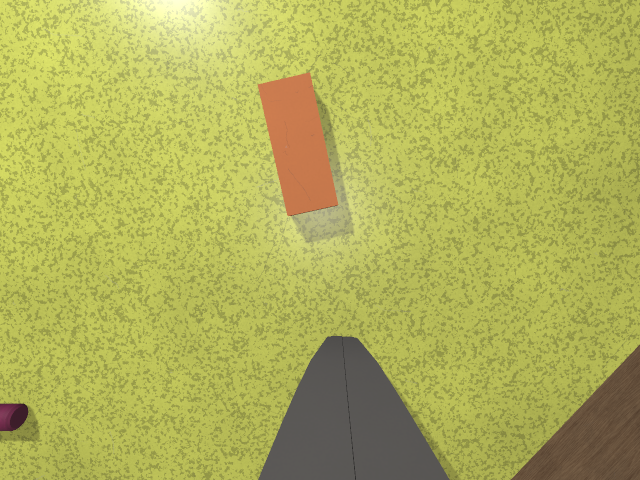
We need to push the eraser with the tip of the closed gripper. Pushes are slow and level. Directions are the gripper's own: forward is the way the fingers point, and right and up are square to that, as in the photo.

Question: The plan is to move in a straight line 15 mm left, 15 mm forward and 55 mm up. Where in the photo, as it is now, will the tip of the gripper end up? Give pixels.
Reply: [311, 201]

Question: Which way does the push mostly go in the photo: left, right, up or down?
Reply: up

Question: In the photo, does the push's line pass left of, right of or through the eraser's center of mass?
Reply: Through it

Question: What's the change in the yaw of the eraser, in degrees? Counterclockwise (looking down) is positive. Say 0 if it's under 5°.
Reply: 0

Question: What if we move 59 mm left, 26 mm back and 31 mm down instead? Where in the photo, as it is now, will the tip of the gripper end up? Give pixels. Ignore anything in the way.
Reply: [180, 448]

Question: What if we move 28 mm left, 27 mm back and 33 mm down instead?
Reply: [263, 458]
